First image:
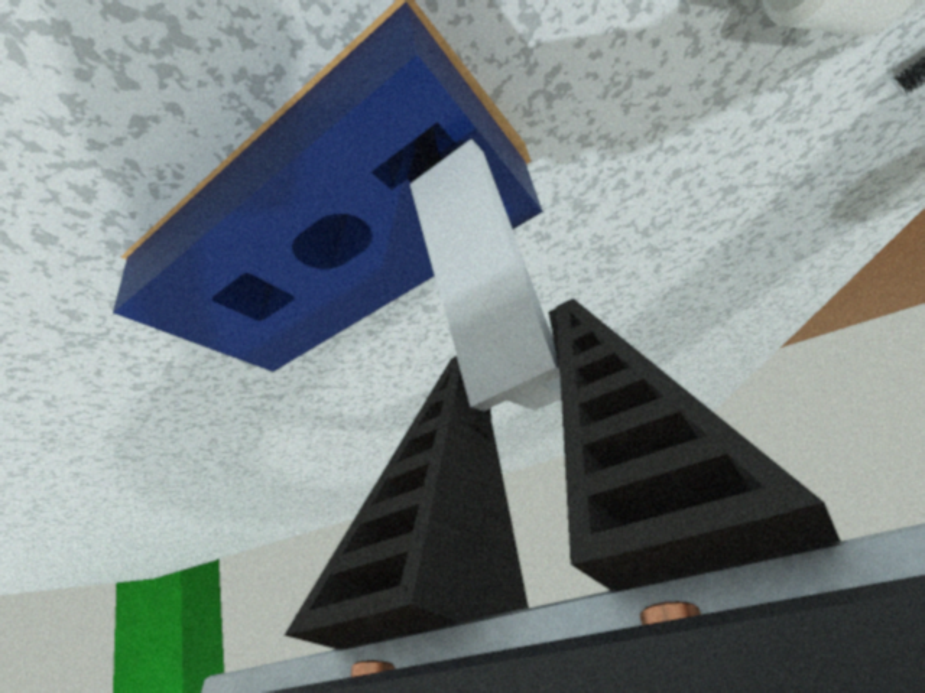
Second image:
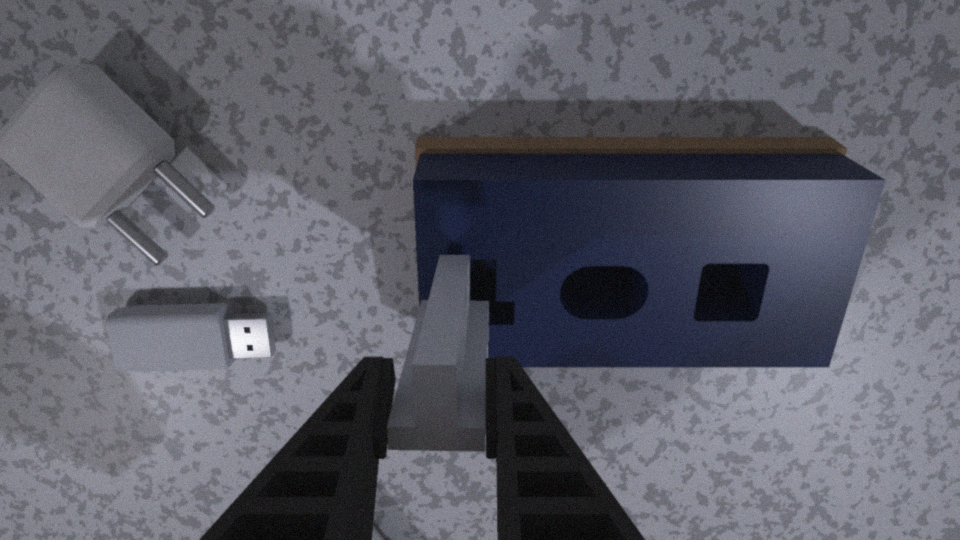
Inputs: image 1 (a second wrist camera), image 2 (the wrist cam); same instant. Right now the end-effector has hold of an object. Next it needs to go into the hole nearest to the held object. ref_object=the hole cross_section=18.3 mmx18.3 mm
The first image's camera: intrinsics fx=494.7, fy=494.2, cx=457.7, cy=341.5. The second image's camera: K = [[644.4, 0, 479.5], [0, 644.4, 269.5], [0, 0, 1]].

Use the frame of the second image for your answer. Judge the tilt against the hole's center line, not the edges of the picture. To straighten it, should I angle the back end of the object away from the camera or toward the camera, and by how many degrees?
Away from the camera, 6 degrees
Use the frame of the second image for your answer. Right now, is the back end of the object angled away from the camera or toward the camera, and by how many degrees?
Toward the camera, 6 degrees
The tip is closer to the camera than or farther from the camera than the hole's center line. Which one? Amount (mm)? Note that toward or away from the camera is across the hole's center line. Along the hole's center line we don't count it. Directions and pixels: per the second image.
closer, 3.5 mm
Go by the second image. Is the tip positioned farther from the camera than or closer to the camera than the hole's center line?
closer
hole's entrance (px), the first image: (429, 174)
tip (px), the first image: (460, 182)
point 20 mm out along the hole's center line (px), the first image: (441, 239)
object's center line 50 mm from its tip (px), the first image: (529, 387)
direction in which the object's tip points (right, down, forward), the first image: [-0.24, -0.86, 0.45]
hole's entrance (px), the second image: (477, 293)
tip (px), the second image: (455, 287)
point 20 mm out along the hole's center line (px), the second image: (477, 338)
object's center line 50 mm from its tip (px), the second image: (436, 403)
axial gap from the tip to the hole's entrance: 3.7 mm
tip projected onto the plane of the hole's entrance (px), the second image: (455, 279)
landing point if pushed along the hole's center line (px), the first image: (458, 171)
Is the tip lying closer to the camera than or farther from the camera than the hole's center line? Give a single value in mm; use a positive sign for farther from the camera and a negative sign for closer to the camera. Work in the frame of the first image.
+1.0
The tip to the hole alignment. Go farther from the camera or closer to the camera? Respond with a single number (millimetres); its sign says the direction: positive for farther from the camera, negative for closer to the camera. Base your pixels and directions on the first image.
-1.0
